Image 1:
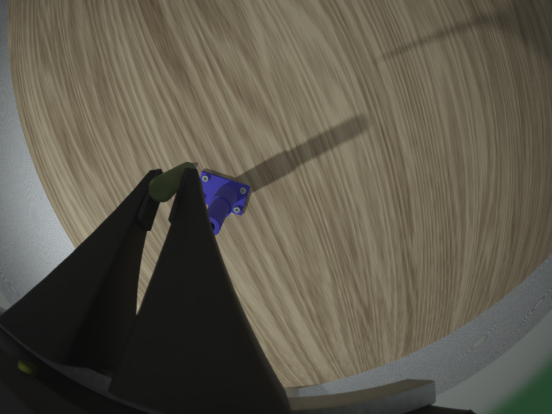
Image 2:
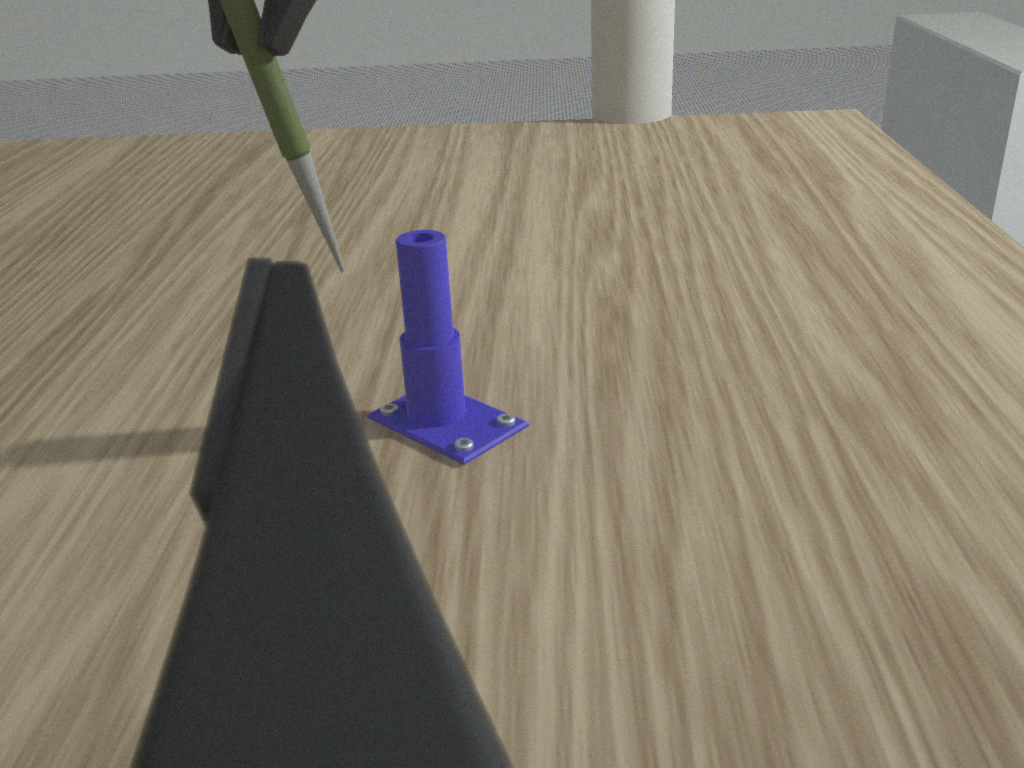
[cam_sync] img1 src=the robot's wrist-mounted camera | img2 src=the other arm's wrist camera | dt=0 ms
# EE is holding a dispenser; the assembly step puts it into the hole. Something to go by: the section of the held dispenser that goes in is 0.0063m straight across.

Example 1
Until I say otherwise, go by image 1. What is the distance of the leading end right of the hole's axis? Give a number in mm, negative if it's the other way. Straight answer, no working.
-1.2
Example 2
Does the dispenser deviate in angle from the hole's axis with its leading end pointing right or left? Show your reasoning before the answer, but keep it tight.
Leading end at (197, 163)
50 mm back along its center line: (180, 175)
If it were straight, that would be at (158, 190)
The difference has a component of 22.3 px right
At about 2.26 px/mm, that's 22.3 / 2.26 = 9.9 mm
Its rear end leans asin(9.9 / 50) = 11° that way, so its leading end points left
=> Left
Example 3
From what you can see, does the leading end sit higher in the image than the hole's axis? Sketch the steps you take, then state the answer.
Leading end at (197, 163), hole at (208, 226)
Gap along the axis ≈ 6.2 mm
Pushed straight in, it lands at (200, 161)
Its miss has a component of 66.2 px up in the image
Scale that way ≈ 1.48 px/mm
Offset = 66.2 / 1.48 = 44.7 mm
=> Yes
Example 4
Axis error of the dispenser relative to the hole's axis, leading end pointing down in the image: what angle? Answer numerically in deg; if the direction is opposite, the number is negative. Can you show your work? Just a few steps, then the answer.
Leading end at (197, 163)
50 mm back along its center line: (180, 175)
If it were straight, that would be at (158, 190)
The difference has a component of 14.2 px up in the image
At about 2.51 px/mm, that's 14.2 / 2.51 = 5.7 mm
Its rear end leans asin(5.7 / 50) = 7° that way, so its leading end points down in the image
=> 7
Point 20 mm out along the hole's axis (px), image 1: (200, 242)
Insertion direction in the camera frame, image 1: [0.01, -0.34, 0.94]
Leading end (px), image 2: (343, 271)
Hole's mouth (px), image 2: (420, 237)
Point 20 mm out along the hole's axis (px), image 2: (414, 173)
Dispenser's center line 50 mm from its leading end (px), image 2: (271, 88)
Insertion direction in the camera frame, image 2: [0.04, 0.88, 0.47]
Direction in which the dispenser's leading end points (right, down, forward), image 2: [0.27, 0.84, 0.48]
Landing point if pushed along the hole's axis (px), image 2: (345, 292)
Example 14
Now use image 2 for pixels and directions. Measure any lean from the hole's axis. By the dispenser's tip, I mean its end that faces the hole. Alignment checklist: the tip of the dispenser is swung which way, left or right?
right
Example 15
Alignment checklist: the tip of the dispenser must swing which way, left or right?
left
